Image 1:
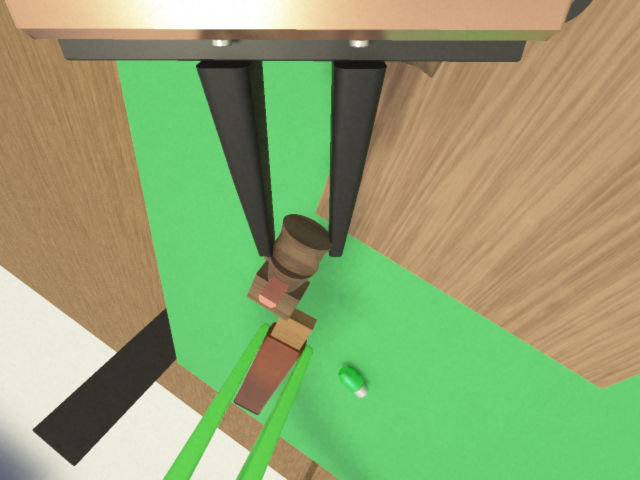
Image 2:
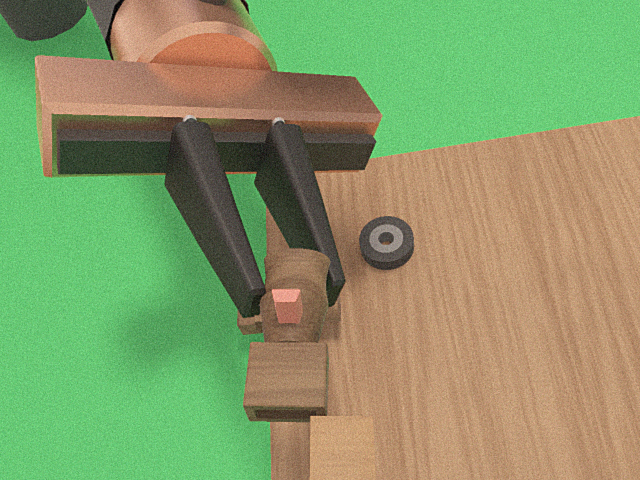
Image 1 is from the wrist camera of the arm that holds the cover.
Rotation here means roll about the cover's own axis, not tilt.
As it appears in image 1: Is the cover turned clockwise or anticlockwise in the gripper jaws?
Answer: Clockwise
